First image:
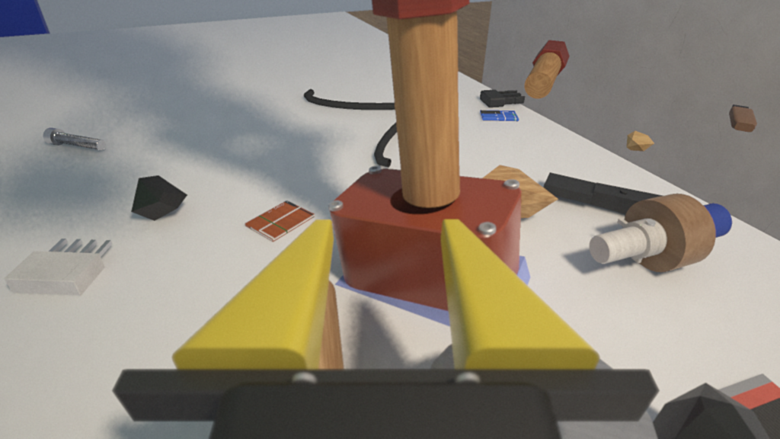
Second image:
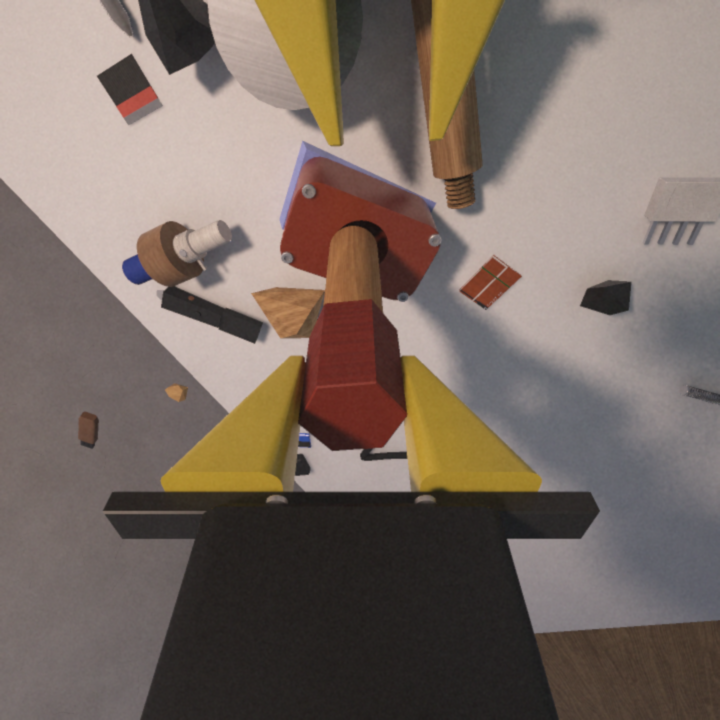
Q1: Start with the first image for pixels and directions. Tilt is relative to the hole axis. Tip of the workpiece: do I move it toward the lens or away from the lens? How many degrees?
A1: Toward the lens, 2°
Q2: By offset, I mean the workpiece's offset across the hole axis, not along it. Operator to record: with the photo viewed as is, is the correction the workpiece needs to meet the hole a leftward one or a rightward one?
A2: Leftward
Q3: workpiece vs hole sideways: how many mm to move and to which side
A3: 3.8 mm, left
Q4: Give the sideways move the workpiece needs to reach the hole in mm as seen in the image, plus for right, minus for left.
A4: -3.8 mm
